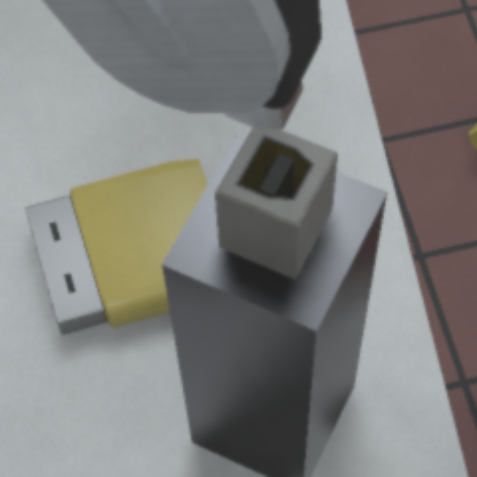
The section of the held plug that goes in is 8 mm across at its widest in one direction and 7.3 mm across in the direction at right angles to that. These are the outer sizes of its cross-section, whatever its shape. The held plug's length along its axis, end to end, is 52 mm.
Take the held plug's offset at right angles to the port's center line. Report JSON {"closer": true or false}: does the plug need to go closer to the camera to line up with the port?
{"closer": false}
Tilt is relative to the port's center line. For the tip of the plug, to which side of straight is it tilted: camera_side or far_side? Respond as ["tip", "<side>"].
["tip", "far_side"]
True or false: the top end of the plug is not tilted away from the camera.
True
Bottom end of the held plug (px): (266, 99)
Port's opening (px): (276, 171)
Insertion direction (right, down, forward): [-0.01, 0.41, 0.91]
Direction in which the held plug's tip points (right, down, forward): [0.07, 0.23, 0.97]
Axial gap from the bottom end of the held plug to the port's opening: 21.0 mm
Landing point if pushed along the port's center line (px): (266, 191)
